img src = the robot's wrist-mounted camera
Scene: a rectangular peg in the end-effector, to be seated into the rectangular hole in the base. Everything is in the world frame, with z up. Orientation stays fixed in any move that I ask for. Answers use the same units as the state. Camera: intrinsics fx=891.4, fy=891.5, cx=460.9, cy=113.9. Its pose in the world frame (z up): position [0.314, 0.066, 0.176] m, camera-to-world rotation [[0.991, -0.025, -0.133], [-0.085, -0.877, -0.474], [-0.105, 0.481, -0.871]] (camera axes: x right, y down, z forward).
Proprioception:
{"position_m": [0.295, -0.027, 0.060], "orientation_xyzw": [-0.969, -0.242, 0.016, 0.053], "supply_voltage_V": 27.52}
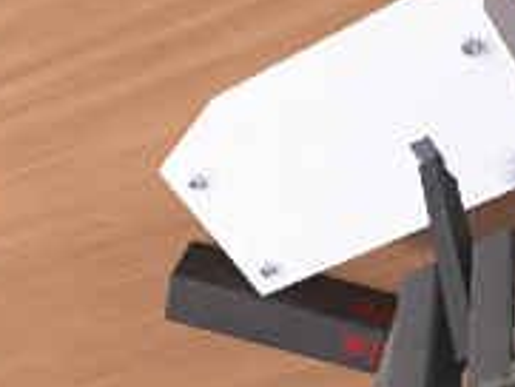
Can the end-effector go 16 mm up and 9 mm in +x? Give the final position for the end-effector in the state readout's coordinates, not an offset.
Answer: [0.304, -0.027, 0.076]
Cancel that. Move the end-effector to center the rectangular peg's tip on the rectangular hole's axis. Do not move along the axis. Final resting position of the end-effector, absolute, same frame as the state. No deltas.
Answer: [0.292, -0.028, 0.060]
